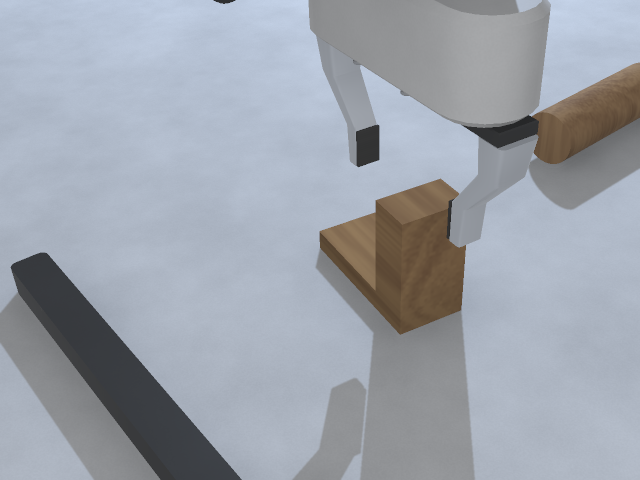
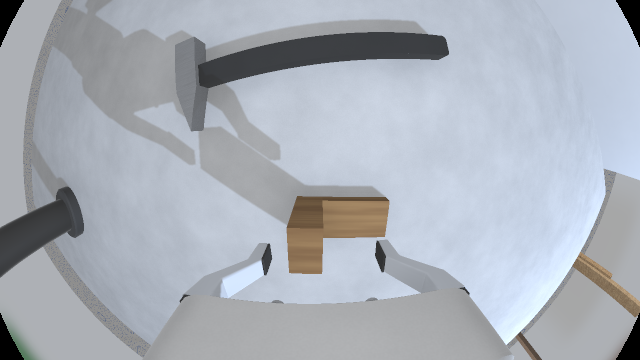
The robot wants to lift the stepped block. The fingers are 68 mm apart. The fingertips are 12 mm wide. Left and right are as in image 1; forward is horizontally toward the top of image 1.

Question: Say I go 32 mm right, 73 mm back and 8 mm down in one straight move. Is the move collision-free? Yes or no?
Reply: No
